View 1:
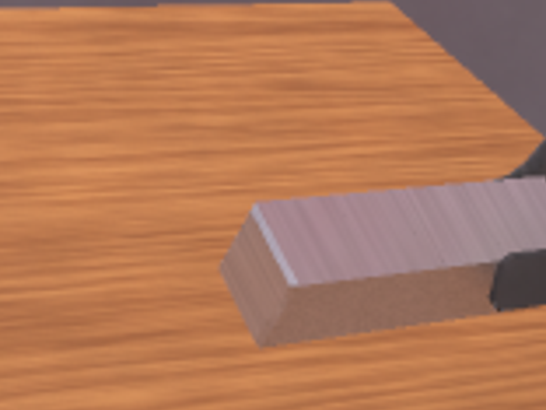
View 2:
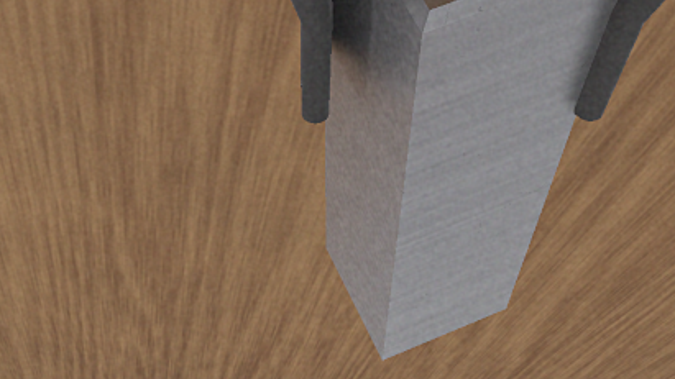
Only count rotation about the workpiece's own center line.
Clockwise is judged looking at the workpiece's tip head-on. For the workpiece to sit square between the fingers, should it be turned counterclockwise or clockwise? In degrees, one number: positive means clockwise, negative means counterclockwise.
-23.1

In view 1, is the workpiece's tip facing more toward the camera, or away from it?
toward

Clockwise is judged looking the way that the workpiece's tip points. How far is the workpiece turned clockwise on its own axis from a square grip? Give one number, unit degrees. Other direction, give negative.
-23.1

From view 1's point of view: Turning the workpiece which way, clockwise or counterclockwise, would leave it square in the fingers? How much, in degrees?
counterclockwise, 23.1°
